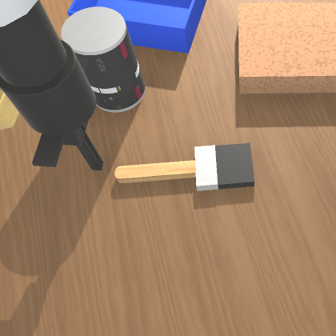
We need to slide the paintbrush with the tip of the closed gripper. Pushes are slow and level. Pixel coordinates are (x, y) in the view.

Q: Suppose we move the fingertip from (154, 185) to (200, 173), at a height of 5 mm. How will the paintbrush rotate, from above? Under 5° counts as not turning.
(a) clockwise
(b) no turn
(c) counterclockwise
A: b
